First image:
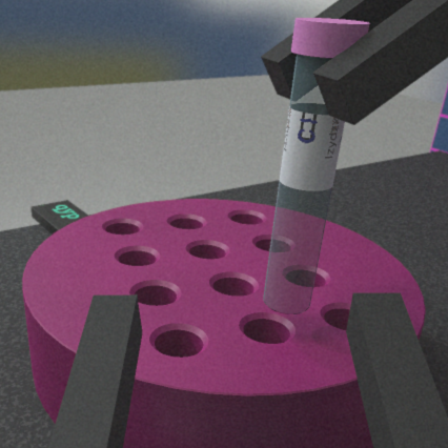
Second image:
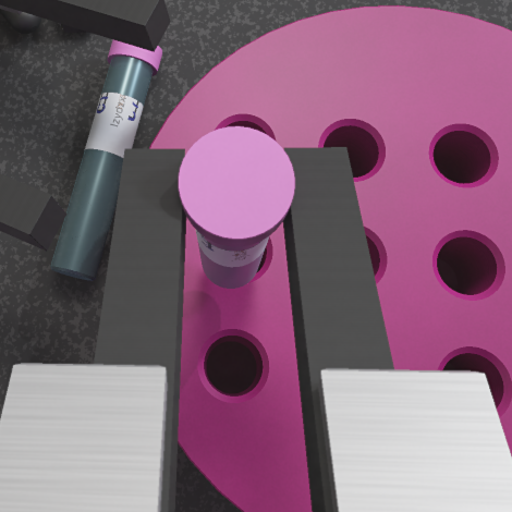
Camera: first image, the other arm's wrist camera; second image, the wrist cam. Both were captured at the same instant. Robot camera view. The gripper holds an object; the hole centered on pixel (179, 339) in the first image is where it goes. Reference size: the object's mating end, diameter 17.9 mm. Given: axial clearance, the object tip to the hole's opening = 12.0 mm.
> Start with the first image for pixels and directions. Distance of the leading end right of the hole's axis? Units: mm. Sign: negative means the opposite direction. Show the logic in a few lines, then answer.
Leading end at (286, 303), hole at (179, 339)
Gap along the axis ≈ 12.0 mm
Pushed straight in, it lands at (282, 329)
Its miss has a component of 101.4 px right
Scale that way ≈ 2.6 px/mm
Offset = 101.4 / 2.6 = 39.0 mm
Answer: 39.0
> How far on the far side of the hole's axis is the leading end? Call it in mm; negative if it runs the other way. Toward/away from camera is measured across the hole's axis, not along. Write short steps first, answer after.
The first image: leading end at (286, 303), hole at (179, 339)
The second image: leading end at (230, 260), hole at (243, 144)
Let g be the gap along the axis, d the offset away from the first image's camera, and s the offset to the right in the first image
s ≈ 39.0 mm
In the first image it looks 15.7 mm out along the axis: 0.82 g + 0.57 d - 0.07 s = 15.7
In the second image it looks -0.6 mm across the axis (right is positive): 0.93 d - 0.37 s = -0.6
Solving: g = 12.1 mm, d = 14.9 mm
Answer: 14.9
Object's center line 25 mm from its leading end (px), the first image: (295, 244)
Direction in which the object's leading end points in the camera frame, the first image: [-0.05, 0.86, 0.50]
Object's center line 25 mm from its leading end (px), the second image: (231, 246)
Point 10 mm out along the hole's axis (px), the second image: (244, 135)
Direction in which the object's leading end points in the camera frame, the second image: [0.09, 0.30, 0.95]
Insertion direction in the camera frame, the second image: [0.08, 0.30, 0.95]
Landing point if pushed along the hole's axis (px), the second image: (229, 265)
